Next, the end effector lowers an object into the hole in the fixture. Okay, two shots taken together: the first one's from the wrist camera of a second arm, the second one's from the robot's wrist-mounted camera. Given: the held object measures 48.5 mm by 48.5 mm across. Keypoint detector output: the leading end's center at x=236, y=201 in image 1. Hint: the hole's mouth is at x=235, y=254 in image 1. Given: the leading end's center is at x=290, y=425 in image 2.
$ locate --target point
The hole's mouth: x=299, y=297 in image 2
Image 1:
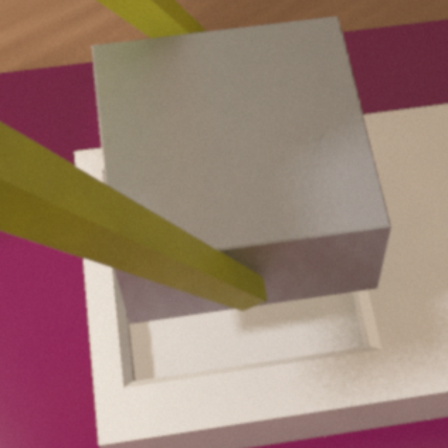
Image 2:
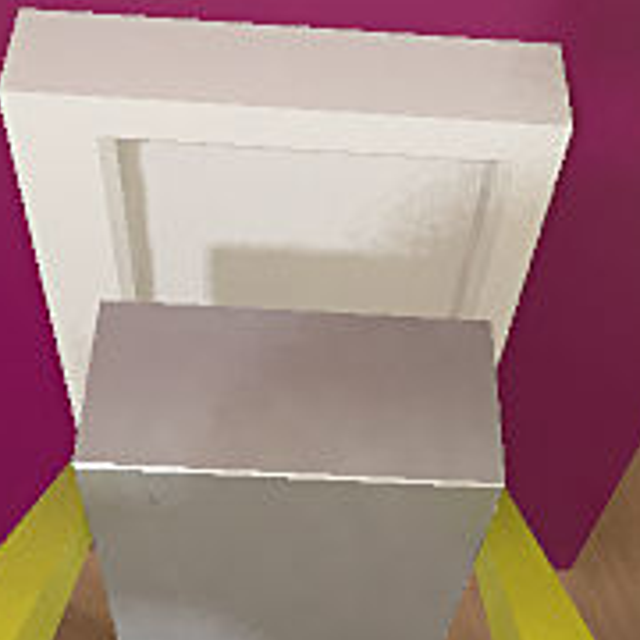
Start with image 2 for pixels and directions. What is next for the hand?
It's lined up and straight, so guide it straight in.
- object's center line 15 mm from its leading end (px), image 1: x=235, y=160
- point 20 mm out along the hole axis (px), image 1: x=233, y=209
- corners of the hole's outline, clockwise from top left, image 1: x=111, y=174, x=326, y=146, x=370, y=342, x=132, y=377
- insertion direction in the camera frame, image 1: [-0.01, 0.48, 0.88]
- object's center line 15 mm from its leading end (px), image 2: x=287, y=514
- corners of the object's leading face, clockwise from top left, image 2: x=100, y=297, x=491, y=319, x=432, y=520, x=136, y=506
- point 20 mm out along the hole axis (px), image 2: x=295, y=399
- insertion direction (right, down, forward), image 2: [0.02, -0.86, 0.51]
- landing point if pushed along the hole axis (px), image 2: x=295, y=300
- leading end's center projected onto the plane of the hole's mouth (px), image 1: x=239, y=256
